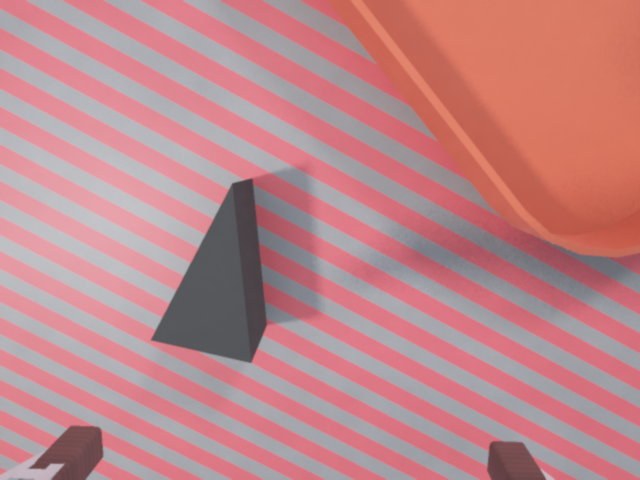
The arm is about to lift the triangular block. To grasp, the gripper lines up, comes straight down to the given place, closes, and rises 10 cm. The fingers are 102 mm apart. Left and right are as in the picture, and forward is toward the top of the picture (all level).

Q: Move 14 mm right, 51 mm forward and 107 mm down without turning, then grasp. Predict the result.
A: A finger hits the triangular block on the way in.

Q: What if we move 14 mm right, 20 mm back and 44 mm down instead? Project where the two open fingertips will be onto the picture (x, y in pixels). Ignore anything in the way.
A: (204, 418) and (482, 428)

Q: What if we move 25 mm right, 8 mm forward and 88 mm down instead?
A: (254, 306) and (481, 312)

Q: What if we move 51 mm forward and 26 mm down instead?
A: (131, 238) and (470, 245)

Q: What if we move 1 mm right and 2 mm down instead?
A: (111, 437) and (489, 451)
